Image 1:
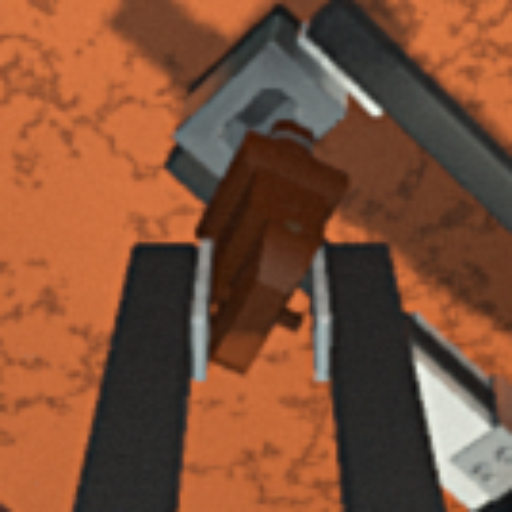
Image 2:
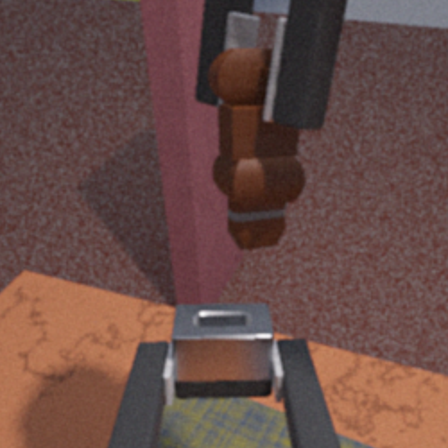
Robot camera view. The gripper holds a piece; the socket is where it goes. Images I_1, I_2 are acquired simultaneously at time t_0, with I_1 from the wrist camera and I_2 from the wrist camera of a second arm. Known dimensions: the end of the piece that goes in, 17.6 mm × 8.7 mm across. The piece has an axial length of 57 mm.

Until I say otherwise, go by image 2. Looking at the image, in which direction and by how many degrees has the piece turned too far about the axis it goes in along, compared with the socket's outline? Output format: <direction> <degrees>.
counterclockwise 18
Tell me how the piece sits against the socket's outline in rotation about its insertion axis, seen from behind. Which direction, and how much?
Counterclockwise, 18 degrees
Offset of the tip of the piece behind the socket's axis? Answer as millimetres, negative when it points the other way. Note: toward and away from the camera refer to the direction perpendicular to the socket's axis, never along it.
+1
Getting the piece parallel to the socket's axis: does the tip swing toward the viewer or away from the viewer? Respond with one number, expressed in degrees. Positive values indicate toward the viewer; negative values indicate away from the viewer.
0
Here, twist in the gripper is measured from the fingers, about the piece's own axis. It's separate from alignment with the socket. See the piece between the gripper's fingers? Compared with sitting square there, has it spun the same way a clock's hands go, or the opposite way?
It has spun the same way as a clock's hands, by 25°.
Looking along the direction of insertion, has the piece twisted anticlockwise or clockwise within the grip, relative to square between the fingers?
clockwise
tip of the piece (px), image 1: x=281, y=147
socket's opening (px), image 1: x=258, y=125
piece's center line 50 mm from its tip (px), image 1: x=255, y=299
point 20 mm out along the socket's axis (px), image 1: x=249, y=170
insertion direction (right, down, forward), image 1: [0.05, -0.44, 0.89]
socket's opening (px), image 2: x=222, y=319
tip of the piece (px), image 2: x=256, y=245
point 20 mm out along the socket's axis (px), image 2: x=221, y=263
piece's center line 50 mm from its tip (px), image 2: x=258, y=74
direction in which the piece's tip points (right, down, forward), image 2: [0.00, 0.91, 0.42]
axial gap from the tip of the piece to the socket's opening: 26 mm
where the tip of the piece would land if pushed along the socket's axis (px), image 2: x=255, y=317
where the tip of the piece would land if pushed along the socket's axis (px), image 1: x=290, y=90
